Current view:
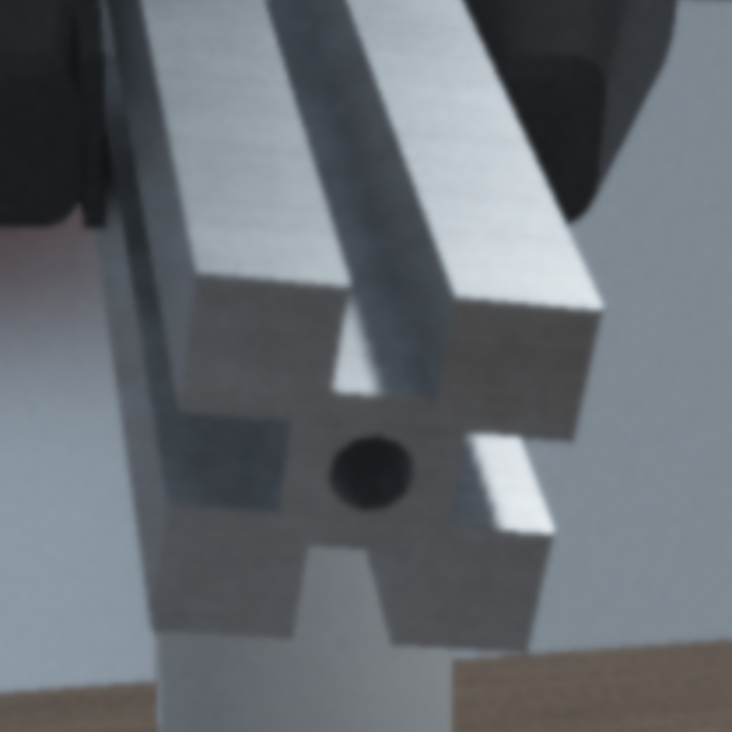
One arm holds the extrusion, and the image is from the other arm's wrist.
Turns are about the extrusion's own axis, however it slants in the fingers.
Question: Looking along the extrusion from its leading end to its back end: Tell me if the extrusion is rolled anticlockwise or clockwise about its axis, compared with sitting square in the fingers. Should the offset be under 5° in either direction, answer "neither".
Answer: Clockwise
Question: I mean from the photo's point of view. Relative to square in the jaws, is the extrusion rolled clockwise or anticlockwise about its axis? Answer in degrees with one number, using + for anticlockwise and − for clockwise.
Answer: -7
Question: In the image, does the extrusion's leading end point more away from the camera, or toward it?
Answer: Toward
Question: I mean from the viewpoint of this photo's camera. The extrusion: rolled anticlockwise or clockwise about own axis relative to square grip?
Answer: Clockwise
